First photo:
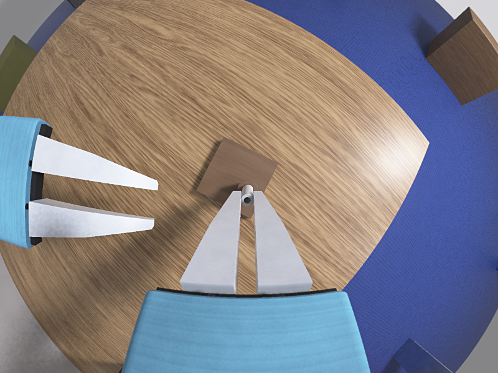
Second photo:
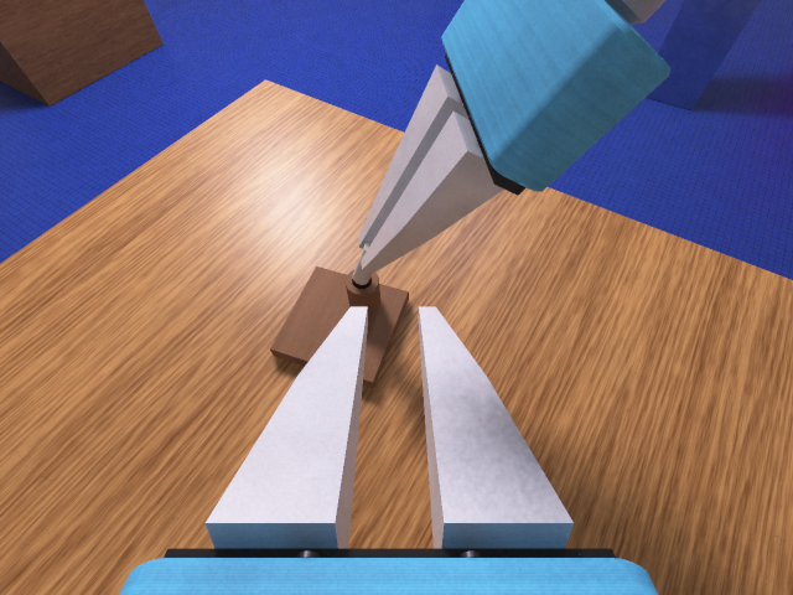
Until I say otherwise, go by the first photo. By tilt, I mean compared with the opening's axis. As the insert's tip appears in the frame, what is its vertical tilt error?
Tip tilted up
